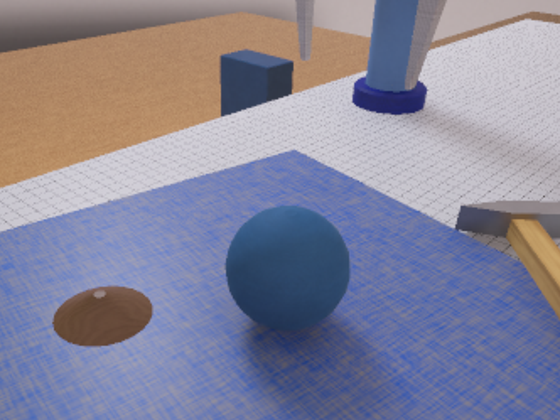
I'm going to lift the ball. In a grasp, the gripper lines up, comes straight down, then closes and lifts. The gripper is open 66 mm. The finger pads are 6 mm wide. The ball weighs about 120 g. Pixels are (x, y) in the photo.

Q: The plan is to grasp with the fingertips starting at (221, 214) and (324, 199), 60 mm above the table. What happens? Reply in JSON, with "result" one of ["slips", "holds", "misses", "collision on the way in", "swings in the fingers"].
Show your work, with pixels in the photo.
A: Way in: clear.
Between the pads: nothing. They close 1 mm short of it.
Answer: {"result": "misses"}
